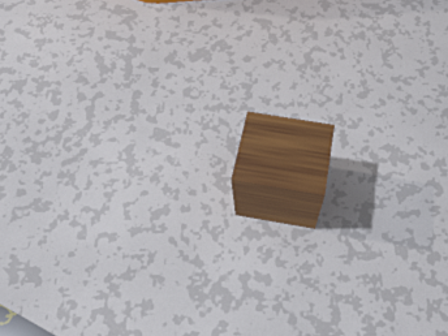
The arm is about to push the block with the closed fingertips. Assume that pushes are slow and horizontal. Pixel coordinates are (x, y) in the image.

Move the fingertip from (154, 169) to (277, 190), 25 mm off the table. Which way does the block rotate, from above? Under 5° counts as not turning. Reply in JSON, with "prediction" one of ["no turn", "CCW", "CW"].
{"prediction": "CCW"}

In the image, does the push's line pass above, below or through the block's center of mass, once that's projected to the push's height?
Below it

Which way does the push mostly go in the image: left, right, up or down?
right
